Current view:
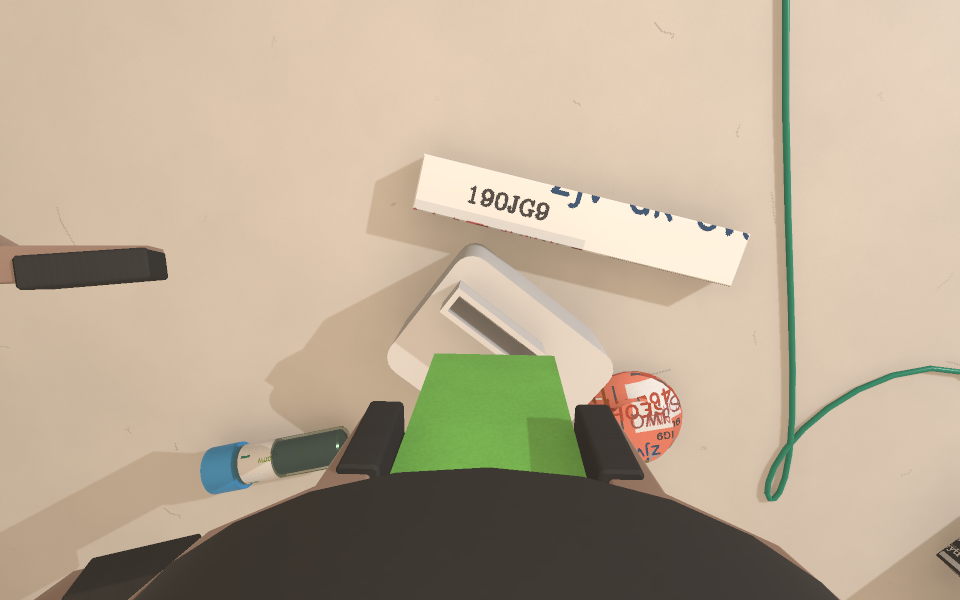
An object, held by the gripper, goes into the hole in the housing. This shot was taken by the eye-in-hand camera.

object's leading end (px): [493, 364]
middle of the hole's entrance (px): [493, 333]
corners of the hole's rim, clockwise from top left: [459, 295], [538, 356], [525, 370], [447, 310]
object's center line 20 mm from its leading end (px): [492, 394]
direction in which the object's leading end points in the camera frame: [0.06, -0.25, 0.97]
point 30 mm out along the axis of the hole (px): [493, 365]

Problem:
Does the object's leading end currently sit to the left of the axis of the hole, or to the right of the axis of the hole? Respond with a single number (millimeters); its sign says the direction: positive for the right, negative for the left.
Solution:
0

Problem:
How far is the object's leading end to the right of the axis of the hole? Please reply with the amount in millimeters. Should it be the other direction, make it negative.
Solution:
0

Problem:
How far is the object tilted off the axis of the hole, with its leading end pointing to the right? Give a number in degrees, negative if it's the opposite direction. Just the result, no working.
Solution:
1

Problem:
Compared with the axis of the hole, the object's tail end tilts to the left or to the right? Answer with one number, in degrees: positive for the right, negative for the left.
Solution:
-1

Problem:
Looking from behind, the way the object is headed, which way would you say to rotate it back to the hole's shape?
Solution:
Clockwise.
